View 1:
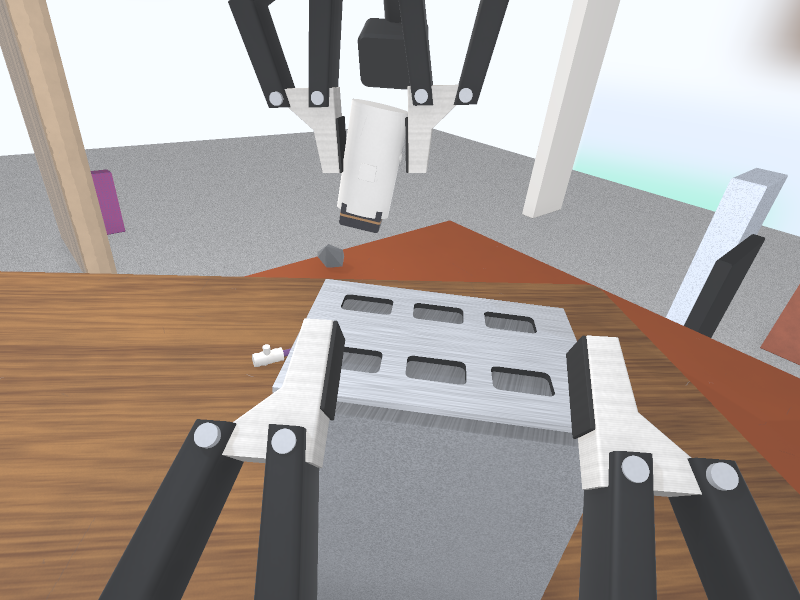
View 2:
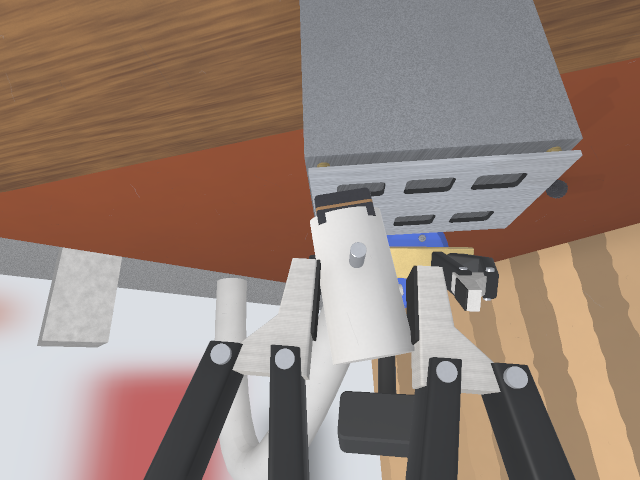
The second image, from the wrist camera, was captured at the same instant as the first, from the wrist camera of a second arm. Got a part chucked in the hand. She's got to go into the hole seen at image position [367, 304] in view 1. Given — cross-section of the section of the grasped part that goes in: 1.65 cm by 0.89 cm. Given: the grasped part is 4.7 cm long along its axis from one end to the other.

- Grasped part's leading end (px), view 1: [360, 225]
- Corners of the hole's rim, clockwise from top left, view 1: [345, 293], [393, 299], [390, 315], [339, 308]
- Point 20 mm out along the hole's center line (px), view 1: [370, 256]
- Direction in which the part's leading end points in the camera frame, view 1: [-0.21, 0.83, 0.51]
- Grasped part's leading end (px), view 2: [341, 198]
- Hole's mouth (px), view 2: [360, 190]
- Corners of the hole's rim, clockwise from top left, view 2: [336, 185], [386, 181], [383, 195], [337, 198]
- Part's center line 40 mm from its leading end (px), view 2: [368, 331]
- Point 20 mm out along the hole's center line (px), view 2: [365, 237]
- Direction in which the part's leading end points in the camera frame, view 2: [-0.16, -0.92, 0.37]
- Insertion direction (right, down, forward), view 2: [-0.04, -0.93, 0.36]
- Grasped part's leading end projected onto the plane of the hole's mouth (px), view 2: [337, 146]
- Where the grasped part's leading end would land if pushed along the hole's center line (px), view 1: [358, 265]
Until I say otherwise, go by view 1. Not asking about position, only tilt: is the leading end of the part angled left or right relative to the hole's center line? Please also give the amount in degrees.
Left, 6.7°
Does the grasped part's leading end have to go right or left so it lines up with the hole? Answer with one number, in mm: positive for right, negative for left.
5
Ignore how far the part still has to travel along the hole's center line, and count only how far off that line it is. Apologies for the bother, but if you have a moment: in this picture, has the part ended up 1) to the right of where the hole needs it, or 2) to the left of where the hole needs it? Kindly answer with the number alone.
2
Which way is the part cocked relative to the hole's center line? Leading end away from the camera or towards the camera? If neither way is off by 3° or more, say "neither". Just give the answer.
neither
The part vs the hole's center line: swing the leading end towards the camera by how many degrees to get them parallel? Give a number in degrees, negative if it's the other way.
0.7
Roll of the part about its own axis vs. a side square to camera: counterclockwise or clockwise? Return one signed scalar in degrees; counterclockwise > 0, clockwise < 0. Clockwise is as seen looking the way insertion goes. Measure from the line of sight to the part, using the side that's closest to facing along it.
-6.8
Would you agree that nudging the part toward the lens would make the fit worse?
No
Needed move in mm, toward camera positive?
31 mm
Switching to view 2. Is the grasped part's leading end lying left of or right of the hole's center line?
Left
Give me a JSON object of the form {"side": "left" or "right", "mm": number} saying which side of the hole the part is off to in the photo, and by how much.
{"side": "left", "mm": 7}
